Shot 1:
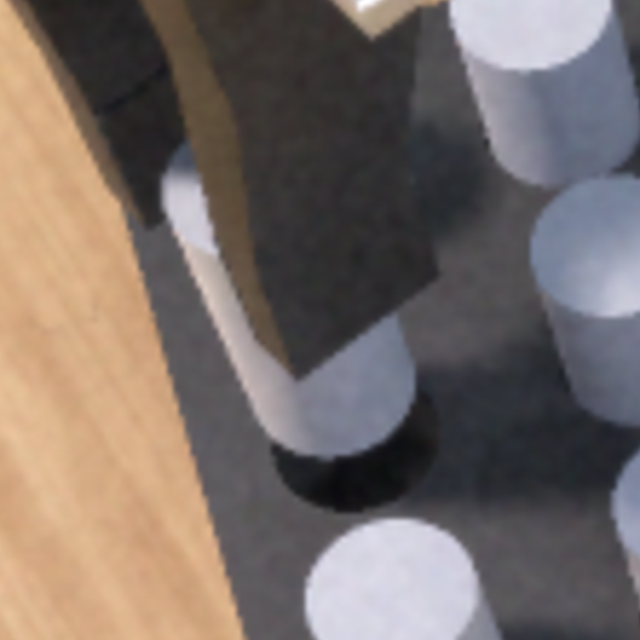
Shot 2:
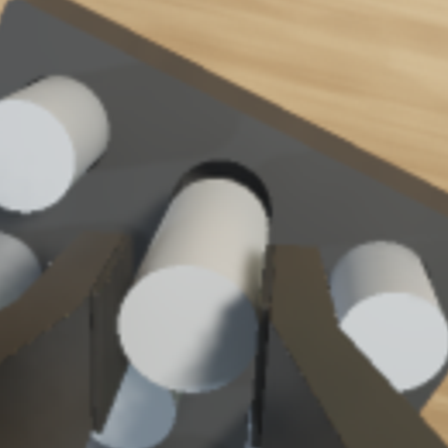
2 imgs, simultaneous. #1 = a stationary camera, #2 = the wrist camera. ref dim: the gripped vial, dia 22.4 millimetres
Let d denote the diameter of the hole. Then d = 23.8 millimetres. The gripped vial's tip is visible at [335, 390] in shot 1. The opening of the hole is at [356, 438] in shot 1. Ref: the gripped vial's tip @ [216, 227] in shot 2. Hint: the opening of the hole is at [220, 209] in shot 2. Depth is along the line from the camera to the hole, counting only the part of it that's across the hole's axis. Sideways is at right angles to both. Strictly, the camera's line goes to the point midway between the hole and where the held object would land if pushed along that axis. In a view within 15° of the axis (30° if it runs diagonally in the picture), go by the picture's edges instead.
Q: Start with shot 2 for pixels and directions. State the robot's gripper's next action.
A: It's lined up and straight, so push it straight in.
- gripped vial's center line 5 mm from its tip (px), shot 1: [327, 371]
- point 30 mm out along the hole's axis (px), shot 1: [309, 326]
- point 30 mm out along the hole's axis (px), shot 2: [207, 254]
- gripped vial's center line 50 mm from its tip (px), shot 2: [188, 328]
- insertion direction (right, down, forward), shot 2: [0.13, -0.37, 0.92]
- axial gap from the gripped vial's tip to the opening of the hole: 13.0 mm
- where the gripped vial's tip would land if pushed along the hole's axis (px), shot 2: [221, 210]
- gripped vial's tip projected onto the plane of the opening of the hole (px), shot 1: [355, 437]
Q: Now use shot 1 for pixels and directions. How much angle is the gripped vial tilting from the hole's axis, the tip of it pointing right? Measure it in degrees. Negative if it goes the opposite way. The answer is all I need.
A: 0
